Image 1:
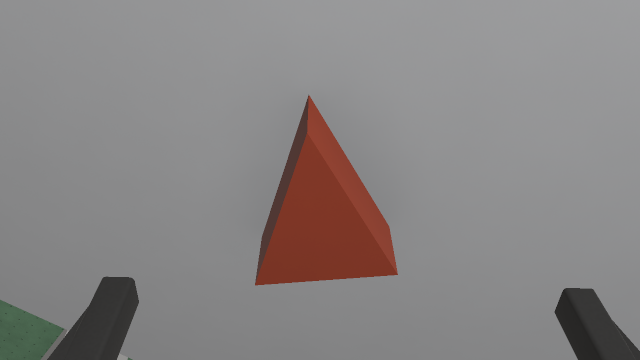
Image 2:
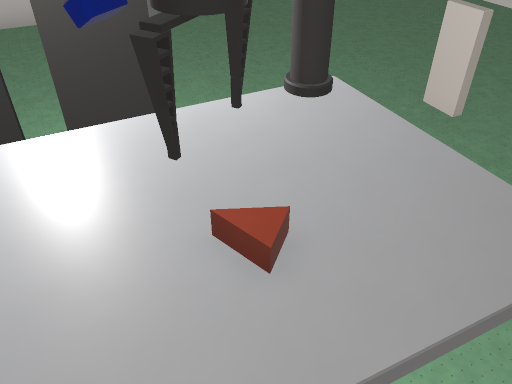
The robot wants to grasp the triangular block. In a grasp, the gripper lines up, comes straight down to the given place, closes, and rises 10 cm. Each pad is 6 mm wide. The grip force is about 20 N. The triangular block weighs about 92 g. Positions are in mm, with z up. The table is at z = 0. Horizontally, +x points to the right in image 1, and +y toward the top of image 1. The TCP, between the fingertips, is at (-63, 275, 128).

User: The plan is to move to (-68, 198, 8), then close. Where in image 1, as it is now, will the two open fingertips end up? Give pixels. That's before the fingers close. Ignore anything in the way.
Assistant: (221, 230) and (423, 236)

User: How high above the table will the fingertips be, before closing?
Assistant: 8 mm

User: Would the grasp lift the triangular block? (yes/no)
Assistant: yes
